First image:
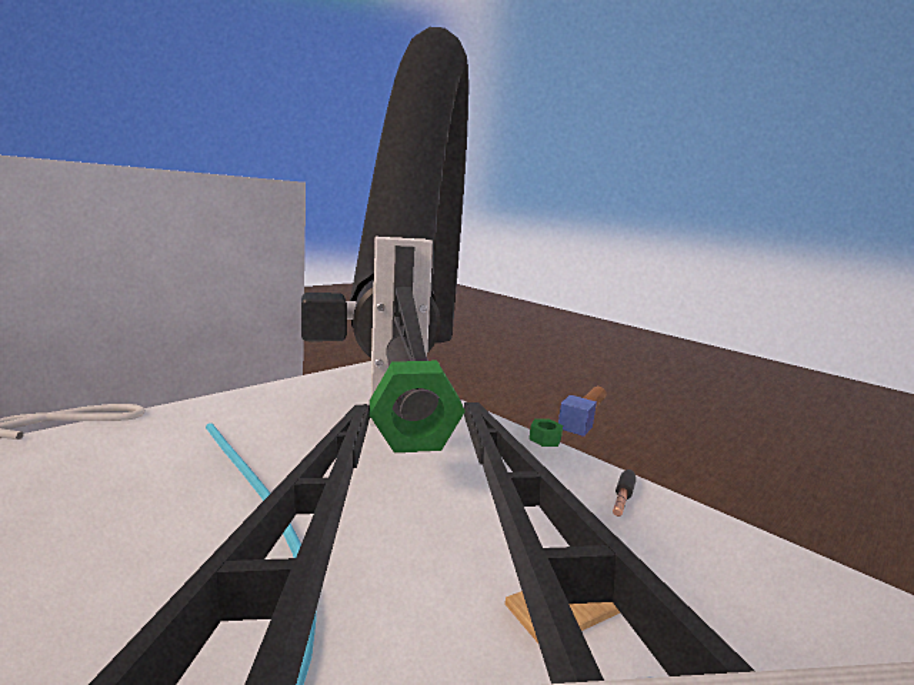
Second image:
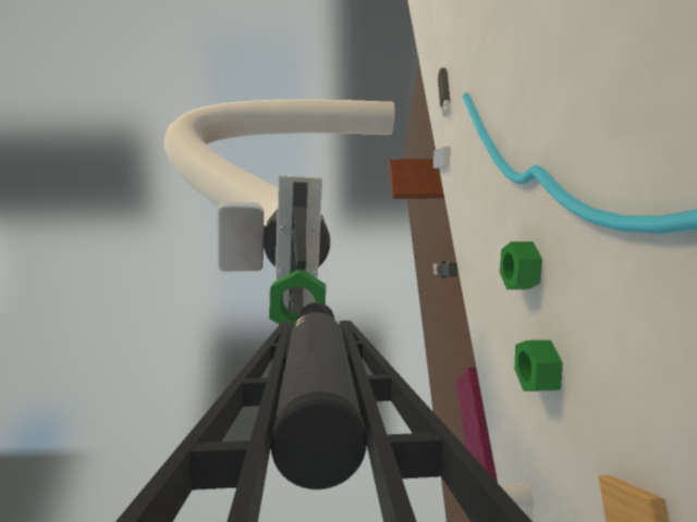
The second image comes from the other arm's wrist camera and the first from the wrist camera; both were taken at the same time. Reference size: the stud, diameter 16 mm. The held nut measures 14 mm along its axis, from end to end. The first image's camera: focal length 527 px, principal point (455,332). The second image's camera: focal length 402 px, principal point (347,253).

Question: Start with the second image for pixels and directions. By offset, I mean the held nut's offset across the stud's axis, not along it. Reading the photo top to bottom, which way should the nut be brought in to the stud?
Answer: Toward the bottom

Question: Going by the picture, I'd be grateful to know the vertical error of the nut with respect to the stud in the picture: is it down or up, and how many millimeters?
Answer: Up, 4.0 mm

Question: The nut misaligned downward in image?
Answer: No

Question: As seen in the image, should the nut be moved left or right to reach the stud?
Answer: Right

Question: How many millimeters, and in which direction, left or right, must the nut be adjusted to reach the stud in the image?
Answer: 8.5 mm, right

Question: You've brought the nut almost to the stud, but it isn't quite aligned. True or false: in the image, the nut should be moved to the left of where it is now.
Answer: False
